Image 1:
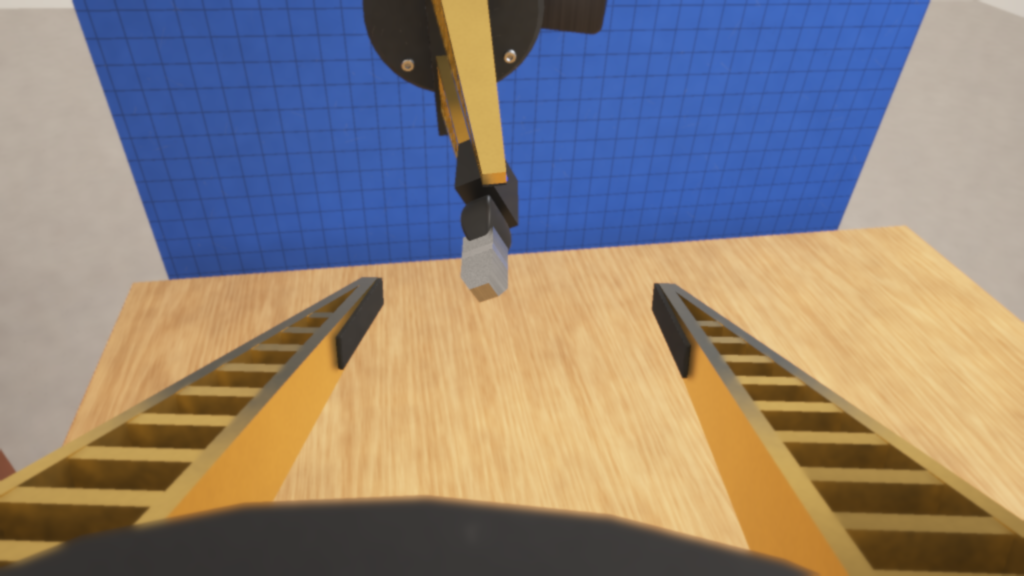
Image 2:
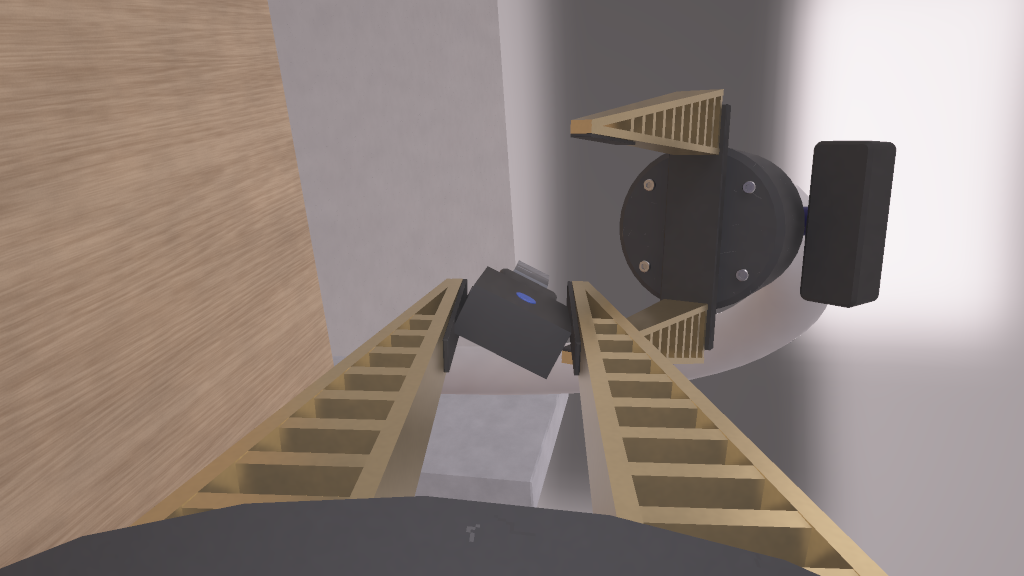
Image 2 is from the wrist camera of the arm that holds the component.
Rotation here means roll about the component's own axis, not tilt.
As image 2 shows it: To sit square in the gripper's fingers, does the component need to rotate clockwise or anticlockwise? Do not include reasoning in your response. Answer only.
Anticlockwise
